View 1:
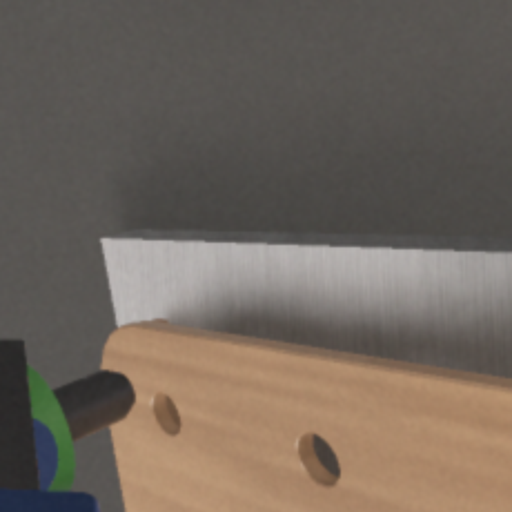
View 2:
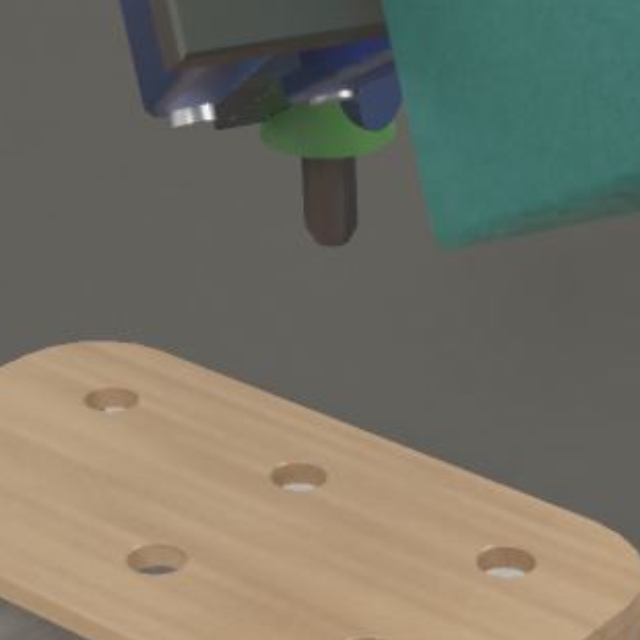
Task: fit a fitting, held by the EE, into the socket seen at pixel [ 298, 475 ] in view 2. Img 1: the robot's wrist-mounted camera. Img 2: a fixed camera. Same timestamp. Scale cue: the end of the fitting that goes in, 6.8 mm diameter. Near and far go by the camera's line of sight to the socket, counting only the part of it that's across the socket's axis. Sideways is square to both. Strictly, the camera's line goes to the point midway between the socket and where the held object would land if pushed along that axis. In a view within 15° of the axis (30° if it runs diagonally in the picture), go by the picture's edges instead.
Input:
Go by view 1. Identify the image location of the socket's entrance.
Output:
(317, 459)
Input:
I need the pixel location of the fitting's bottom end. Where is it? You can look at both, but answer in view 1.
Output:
(124, 389)
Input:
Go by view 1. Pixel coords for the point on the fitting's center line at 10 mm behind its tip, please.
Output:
(65, 414)
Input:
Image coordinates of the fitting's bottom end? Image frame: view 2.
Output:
(331, 238)
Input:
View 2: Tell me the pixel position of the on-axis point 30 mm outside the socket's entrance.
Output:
(296, 256)
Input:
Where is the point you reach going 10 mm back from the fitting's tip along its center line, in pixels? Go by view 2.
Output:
(328, 165)
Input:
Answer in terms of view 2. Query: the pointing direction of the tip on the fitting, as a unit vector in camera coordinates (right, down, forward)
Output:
[-0.02, 0.84, 0.55]
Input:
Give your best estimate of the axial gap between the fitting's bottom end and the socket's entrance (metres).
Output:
0.0250
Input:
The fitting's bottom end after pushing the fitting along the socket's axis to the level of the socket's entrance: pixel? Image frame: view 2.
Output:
(332, 413)
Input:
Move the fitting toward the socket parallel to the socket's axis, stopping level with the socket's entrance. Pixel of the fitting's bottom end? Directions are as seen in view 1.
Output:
(255, 341)
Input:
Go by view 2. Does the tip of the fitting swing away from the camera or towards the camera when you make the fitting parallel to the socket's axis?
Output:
Towards
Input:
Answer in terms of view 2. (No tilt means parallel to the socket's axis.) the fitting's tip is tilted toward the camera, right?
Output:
no
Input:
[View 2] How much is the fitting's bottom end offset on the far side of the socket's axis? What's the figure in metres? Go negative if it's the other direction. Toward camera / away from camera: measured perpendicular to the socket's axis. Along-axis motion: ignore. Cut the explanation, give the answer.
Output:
+0.0165
